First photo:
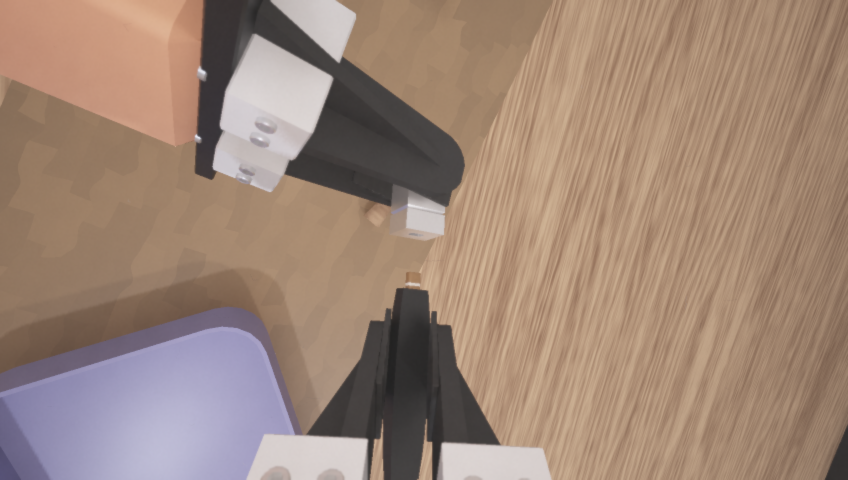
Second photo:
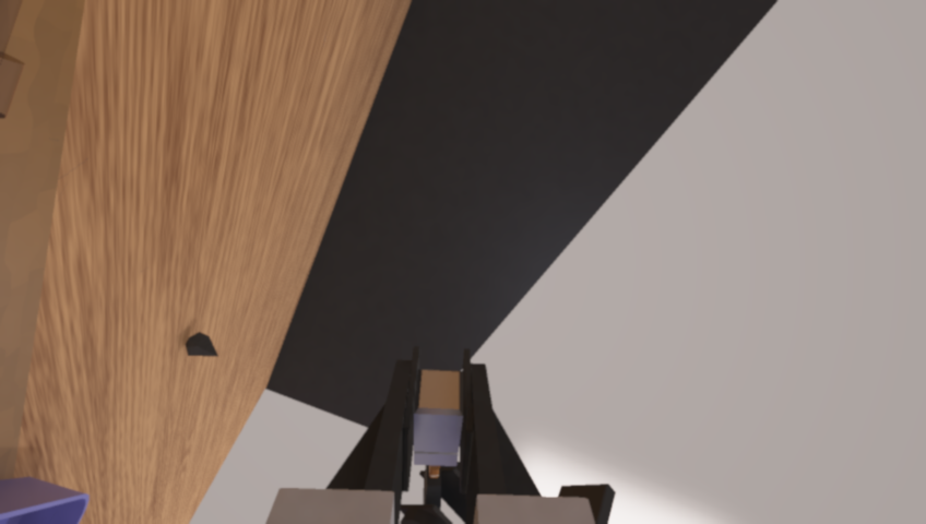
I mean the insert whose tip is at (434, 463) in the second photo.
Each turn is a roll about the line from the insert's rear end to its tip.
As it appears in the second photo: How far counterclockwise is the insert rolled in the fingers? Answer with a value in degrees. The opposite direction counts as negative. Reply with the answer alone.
+32

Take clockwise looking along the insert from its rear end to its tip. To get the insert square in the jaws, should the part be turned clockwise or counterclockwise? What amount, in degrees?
Counterclockwise, 32 deg

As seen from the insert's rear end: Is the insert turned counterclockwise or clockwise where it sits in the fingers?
Clockwise
